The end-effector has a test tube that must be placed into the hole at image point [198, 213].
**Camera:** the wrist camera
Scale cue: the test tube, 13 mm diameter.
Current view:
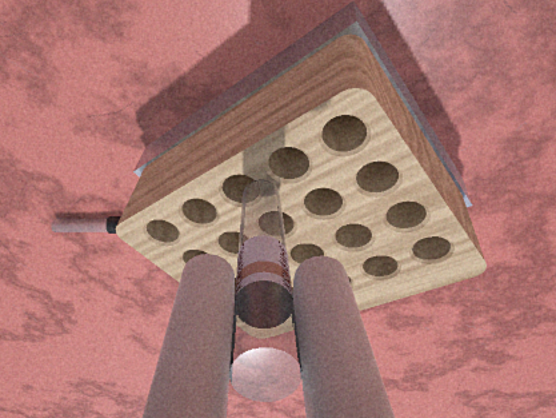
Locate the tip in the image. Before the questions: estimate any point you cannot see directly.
[261, 196]

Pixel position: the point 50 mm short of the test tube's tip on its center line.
[263, 281]

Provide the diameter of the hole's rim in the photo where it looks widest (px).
36 px

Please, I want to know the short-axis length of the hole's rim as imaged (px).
24 px

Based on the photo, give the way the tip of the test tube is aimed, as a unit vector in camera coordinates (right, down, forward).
[0.02, -0.41, 0.91]

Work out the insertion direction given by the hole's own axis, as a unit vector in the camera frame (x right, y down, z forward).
[0.12, -0.68, 0.72]

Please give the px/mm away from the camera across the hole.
1.8

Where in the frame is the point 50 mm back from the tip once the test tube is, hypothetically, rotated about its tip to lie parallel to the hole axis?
[241, 326]

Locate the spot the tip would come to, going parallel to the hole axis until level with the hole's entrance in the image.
[262, 189]

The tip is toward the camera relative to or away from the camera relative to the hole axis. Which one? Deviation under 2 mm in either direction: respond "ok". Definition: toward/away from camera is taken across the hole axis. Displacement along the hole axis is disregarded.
toward

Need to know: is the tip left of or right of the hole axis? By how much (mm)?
right, 20.5 mm

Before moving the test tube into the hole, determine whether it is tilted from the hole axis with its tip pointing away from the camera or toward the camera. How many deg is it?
away, 20°
